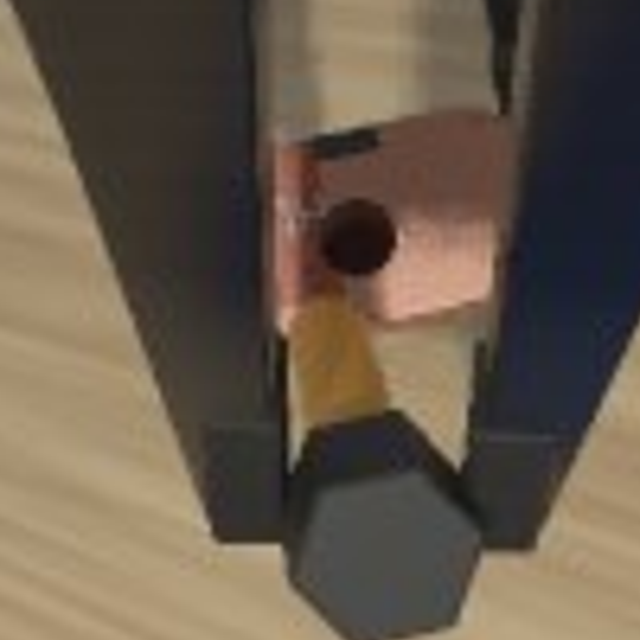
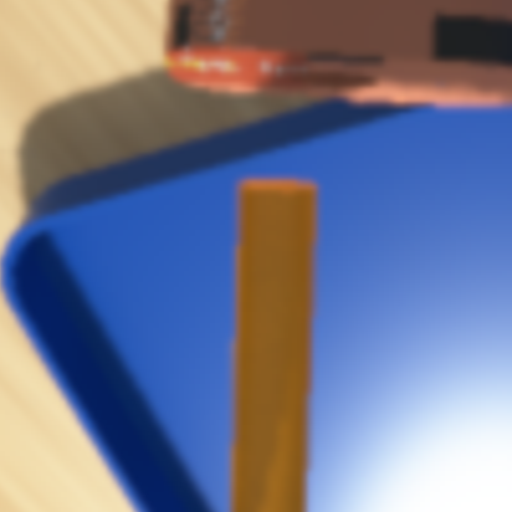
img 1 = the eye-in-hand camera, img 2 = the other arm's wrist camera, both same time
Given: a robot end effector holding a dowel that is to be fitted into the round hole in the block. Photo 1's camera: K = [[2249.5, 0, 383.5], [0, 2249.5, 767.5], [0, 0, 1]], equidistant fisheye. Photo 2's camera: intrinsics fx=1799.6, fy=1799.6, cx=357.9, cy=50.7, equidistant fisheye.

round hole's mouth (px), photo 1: (357, 237)
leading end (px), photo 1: (327, 335)
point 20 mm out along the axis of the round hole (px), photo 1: (355, 223)
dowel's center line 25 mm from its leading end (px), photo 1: (342, 389)
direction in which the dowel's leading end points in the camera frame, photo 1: [-0.08, -0.41, 0.91]
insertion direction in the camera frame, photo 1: [0.00, -0.15, 0.99]
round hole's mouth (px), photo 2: (335, 80)
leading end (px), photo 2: (278, 184)
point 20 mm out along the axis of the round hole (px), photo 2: (323, 262)
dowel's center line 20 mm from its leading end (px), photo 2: (273, 354)
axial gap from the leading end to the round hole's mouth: 10.4 mm
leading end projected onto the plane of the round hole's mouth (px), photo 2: (284, 95)
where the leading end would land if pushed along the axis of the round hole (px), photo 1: (329, 338)
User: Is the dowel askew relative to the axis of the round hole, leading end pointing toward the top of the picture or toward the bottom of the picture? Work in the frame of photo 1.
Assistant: up
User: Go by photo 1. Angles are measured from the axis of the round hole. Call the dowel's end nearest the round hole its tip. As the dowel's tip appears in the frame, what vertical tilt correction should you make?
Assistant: Tip tilted down
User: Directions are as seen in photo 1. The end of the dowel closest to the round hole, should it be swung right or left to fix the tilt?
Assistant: It should be swung right.
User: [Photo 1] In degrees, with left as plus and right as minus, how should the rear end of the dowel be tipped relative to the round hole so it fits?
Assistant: +4.7°
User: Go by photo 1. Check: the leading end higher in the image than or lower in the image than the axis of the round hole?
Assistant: lower
